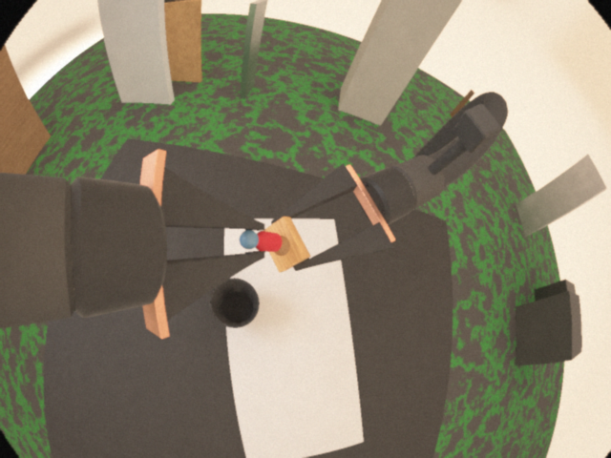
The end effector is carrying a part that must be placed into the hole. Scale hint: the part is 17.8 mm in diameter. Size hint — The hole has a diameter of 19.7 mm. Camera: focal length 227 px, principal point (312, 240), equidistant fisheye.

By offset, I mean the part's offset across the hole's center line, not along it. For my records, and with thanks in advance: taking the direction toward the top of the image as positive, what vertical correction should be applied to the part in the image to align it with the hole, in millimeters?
-3.5 mm

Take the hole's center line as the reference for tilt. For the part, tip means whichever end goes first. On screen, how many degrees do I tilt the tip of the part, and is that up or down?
6.0°, up

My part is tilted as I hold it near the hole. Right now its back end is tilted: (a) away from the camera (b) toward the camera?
a

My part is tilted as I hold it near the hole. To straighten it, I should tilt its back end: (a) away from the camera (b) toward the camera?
b
